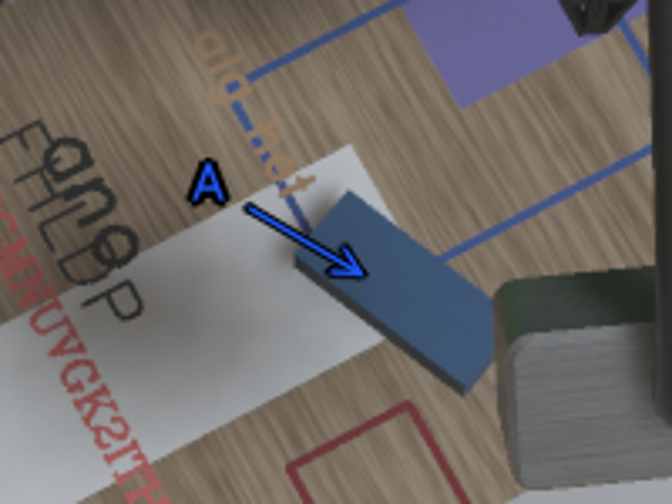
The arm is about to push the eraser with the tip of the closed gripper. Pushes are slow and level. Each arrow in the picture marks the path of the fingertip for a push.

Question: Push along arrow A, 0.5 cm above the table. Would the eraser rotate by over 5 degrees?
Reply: No.
